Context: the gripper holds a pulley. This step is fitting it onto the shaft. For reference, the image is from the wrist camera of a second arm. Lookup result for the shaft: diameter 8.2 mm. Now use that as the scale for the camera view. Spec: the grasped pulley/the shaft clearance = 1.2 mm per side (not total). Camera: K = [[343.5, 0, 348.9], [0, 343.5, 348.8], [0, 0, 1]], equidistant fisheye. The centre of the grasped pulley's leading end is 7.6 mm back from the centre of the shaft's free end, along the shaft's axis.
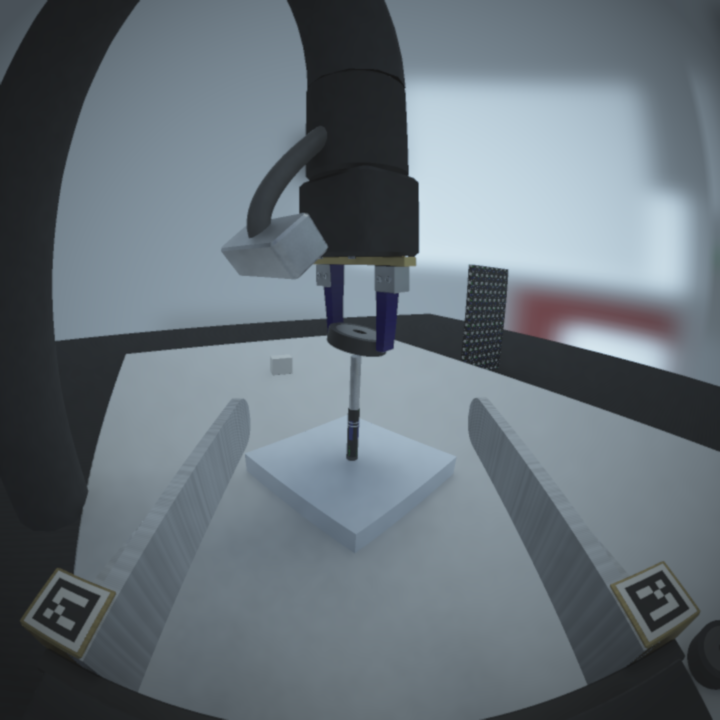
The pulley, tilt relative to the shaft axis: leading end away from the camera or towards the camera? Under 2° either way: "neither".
Away
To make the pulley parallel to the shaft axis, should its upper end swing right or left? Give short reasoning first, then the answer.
Leading end at [356, 346]
10 mm back along its center line: [359, 333]
If it were straight, that would be at [356, 333]
The difference has a component of 2.5 px right
At about 1.36 px/mm, that's 2.5 / 1.36 = 1.8 mm
Its upper end leans asin(1.8 / 10) = 10° that way, so its leading end points left
=> Left
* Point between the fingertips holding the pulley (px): [358, 343]
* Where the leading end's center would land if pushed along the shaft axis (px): [356, 356]
